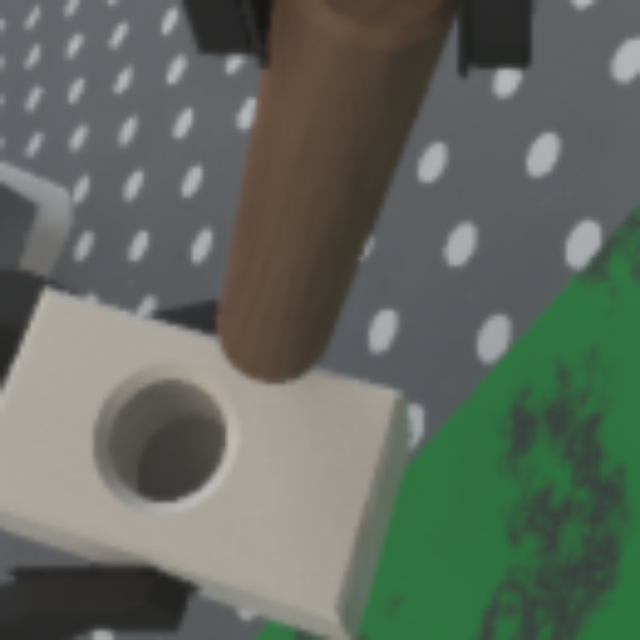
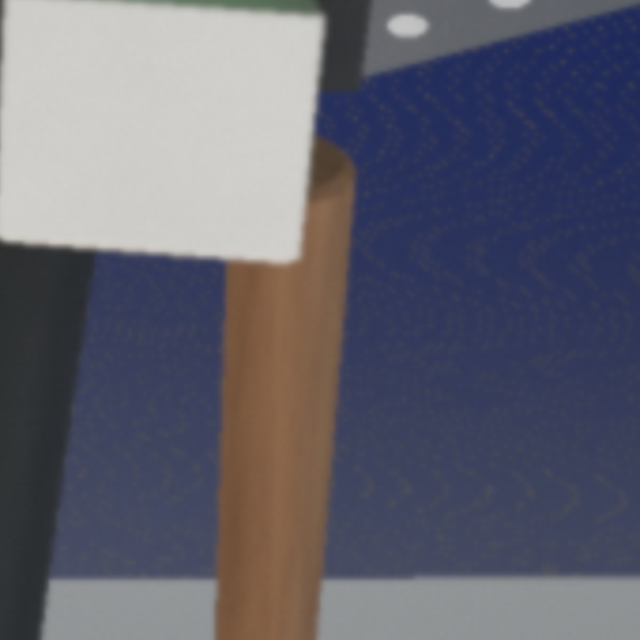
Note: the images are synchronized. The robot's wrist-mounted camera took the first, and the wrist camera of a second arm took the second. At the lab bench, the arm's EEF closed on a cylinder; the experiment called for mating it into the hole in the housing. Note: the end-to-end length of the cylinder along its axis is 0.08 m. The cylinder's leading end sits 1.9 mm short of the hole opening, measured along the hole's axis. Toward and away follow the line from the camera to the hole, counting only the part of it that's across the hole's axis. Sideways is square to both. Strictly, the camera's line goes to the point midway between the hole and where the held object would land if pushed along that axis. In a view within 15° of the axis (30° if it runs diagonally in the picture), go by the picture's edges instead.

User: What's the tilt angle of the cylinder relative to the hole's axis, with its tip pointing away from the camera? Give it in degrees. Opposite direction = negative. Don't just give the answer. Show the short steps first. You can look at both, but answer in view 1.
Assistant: Tip at (273, 328)
50 mm back along its center line: (325, 143)
If it were straight, that would be at (201, 142)
The difference has a component of 57.2 px closer to the camera
At about 11.65 px/mm, that's 57.2 / 11.65 = 4.9 mm
Its rear end leans asin(4.9 / 50) = 6° that way, so its tip points farther from the camera
Answer: 6

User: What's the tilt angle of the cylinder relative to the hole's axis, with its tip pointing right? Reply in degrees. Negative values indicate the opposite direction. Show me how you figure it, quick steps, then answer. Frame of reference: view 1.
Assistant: Tip at (273, 328)
50 mm back along its center line: (325, 143)
If it were straight, that would be at (201, 142)
The difference has a component of 106.8 px right
At about 12.65 px/mm, that's 106.8 / 12.65 = 8.4 mm
Its rear end leans asin(8.4 / 50) = 10° that way, so its tip points left
Answer: -10

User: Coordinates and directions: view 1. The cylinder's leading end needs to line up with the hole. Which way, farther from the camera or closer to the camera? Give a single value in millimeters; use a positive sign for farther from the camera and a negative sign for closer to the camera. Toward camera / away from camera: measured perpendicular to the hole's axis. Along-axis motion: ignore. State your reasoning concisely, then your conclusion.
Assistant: View 1: tip at (273, 328), hole at (165, 436)
View 2: tip at (292, 158), hole at (154, 160)
Let g be the gap along the axis, d the offset away from view 1's camera, and s the offset to the right in view 1
s ≈ 14.9 mm
In view 1 it looks 1.7 mm out along the axis: 0.29 g + 0.95 d - 0.14 s = 1.7
In view 2 it looks -1.2 mm out along the axis: 0.92 g + 0.28 d - 0.26 s = -1.2
Solving: g = 1.9 mm, d = 3.4 mm
Answer: -3.4
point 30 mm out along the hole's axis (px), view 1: (107, 355)
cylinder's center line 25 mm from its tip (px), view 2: (281, 361)
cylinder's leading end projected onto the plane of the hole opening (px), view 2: (294, 139)
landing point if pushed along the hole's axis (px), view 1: (275, 333)
